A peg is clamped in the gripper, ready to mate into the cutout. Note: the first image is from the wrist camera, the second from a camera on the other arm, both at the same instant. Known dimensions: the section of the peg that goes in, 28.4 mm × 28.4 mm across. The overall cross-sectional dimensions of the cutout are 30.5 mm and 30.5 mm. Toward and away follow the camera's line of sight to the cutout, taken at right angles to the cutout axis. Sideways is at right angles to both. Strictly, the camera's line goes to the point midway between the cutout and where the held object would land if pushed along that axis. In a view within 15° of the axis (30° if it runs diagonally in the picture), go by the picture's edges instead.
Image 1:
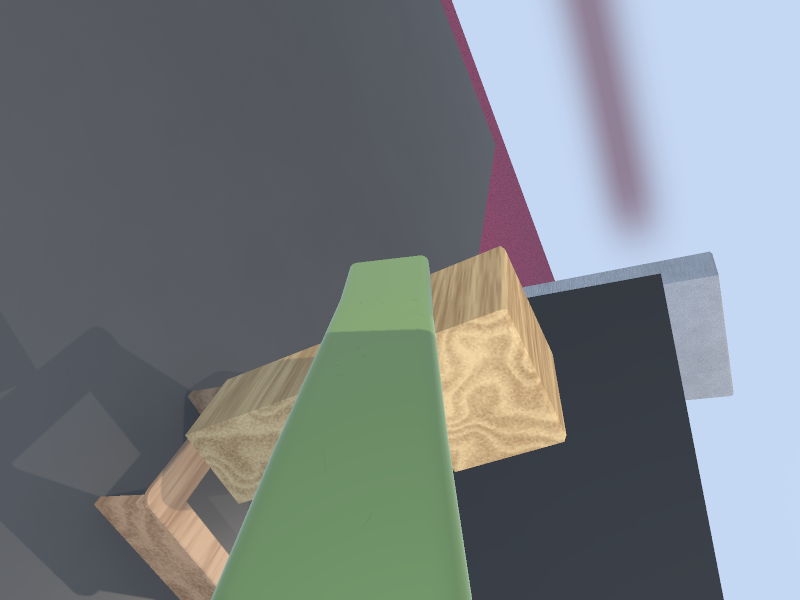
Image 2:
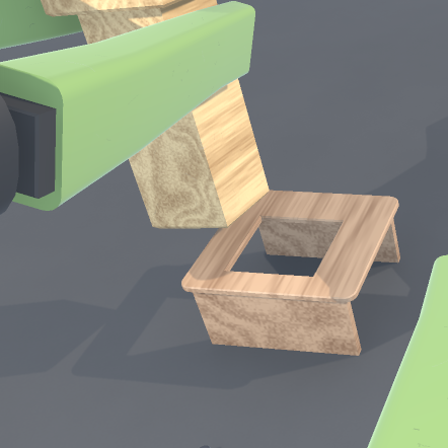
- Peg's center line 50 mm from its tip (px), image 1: (362, 394)
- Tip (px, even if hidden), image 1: (229, 440)
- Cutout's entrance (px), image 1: (236, 494)
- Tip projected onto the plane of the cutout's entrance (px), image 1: (203, 442)
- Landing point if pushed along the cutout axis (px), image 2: (222, 238)
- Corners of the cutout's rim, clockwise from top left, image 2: (260, 216), (341, 221), (312, 275), (226, 269)
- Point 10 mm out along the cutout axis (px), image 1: (259, 493)
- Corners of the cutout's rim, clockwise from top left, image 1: (237, 430), (277, 488), (236, 561), (187, 501)
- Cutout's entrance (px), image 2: (285, 244)
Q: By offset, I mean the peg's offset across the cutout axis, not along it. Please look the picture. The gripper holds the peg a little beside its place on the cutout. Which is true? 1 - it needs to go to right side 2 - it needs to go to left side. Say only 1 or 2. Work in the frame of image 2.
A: 1
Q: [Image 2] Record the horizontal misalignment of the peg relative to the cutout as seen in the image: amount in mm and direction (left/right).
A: 19.5 mm left
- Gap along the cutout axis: 0.0116 m
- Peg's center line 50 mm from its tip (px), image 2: (167, 66)
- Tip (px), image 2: (213, 211)
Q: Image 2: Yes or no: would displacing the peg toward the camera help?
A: Yes
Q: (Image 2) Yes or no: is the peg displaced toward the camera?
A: No
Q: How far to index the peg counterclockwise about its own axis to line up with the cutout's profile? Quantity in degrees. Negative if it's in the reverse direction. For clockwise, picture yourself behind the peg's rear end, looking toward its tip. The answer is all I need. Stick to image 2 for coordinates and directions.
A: 4
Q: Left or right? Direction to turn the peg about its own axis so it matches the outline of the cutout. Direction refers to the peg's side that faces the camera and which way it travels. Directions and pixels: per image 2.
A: Right
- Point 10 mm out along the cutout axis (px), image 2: (279, 221)
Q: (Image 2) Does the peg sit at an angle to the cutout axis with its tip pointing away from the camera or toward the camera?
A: Toward
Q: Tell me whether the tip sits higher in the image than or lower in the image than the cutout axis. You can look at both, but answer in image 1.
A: Higher
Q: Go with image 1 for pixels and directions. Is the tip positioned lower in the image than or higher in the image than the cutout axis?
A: Higher
